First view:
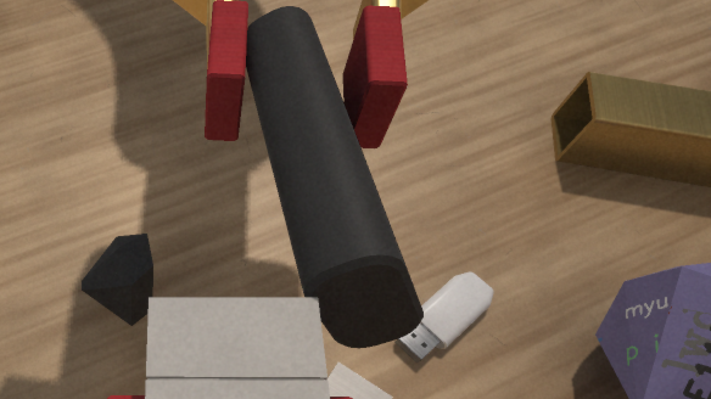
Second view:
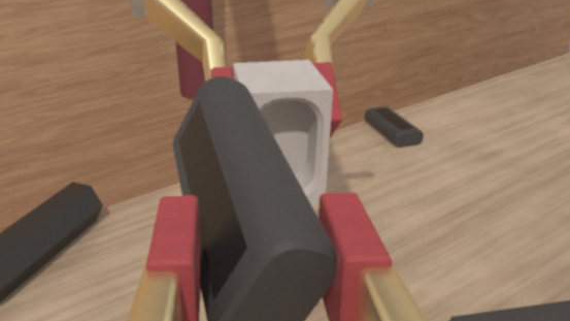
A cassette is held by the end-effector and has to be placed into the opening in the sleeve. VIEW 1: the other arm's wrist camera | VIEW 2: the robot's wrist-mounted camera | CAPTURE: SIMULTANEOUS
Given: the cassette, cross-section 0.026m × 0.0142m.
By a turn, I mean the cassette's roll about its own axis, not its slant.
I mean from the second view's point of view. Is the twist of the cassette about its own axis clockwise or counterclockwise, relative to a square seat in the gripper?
Clockwise

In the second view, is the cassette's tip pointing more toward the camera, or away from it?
Away
